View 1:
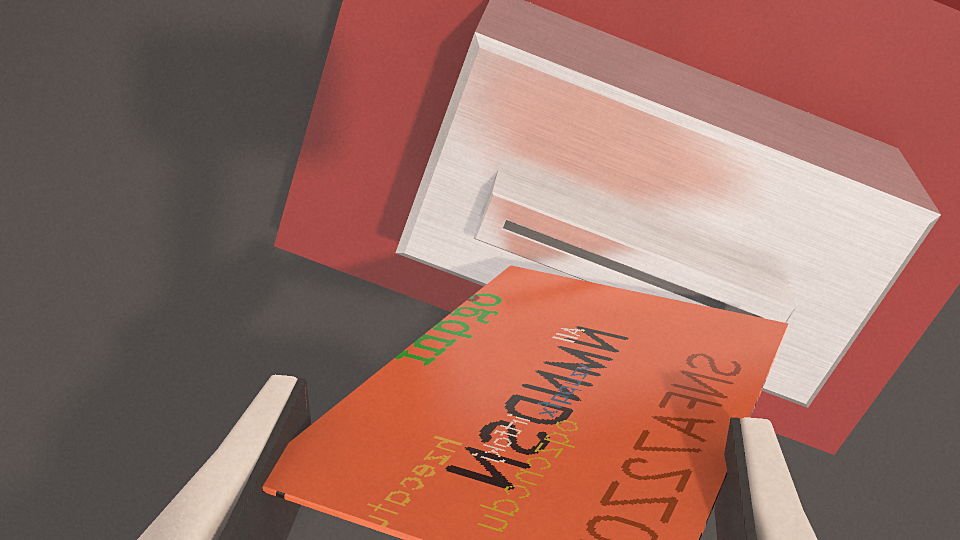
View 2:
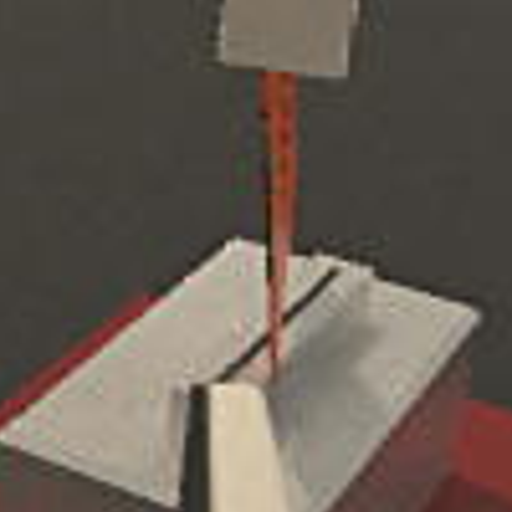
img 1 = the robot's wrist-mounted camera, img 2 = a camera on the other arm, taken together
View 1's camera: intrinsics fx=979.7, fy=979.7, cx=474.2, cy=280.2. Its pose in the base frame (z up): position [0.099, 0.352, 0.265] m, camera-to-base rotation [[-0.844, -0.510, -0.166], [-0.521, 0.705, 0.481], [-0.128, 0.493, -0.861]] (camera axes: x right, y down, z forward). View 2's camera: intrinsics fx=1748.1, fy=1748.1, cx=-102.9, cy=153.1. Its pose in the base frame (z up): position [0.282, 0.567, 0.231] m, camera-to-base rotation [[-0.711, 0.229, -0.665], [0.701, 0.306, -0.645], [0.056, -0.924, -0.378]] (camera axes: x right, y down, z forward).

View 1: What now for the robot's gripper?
Swing the grasped workpiece's tail end 17 degrees right and 10 degrees away from the camera, pivoting on its tip. Roll it 19 degrees clockwise, as seen from its tail end. Move the grasped workpiece 1.4 mm left and 0.6 mm away from the camera. Then push it straight in.

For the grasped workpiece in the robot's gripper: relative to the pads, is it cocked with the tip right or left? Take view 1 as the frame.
right

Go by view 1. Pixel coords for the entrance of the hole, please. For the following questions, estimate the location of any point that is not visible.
(634, 273)

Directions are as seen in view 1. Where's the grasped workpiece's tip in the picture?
(642, 294)

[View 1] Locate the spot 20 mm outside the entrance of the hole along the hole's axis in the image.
(635, 327)

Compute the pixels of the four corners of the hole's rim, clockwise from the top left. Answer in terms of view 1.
(508, 221), (761, 317), (757, 325), (504, 229)

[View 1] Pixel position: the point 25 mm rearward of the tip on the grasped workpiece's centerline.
(600, 345)

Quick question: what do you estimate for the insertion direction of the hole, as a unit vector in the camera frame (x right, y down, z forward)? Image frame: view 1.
[0.13, -0.49, 0.86]

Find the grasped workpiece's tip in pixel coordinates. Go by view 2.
(284, 271)

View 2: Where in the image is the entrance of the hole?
(281, 322)

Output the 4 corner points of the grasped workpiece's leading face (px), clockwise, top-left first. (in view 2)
(290, 176), (295, 176), (277, 378), (271, 378)

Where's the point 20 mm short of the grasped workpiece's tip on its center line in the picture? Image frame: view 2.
(282, 180)

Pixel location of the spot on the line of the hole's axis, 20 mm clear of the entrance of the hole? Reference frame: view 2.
(297, 217)

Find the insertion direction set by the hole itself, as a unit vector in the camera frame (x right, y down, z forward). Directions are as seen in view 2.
[-0.06, 0.92, 0.38]

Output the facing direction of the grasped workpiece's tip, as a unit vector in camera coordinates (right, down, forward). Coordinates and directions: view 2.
[0.15, 0.78, 0.60]

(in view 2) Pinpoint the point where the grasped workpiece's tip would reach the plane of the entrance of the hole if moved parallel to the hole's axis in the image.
(276, 318)

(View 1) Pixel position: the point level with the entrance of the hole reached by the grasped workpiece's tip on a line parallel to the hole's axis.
(641, 270)

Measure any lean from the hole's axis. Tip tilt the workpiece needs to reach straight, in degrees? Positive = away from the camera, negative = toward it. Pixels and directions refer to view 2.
-18°

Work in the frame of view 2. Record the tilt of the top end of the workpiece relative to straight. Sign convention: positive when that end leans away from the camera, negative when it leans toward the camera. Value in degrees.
-18°
